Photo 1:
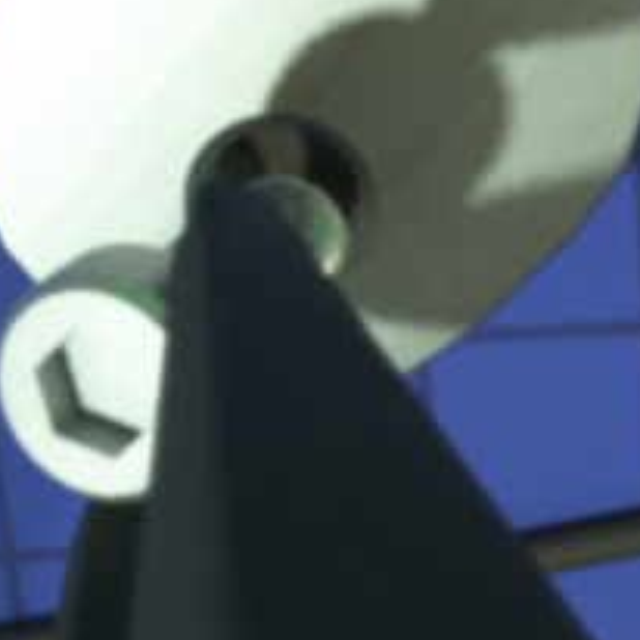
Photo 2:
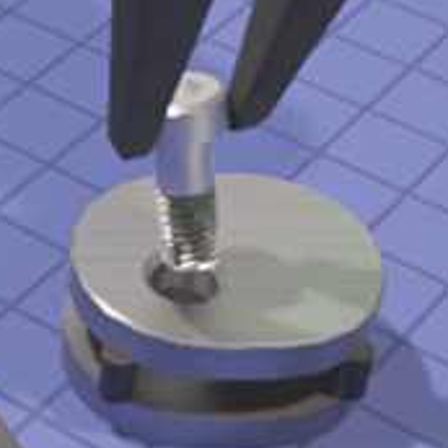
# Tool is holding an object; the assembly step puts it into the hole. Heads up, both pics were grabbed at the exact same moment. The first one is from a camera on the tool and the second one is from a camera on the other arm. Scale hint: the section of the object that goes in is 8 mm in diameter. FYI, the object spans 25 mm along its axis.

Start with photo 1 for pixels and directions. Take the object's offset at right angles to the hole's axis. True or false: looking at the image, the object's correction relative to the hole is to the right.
False
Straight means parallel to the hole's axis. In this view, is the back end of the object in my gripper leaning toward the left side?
Yes
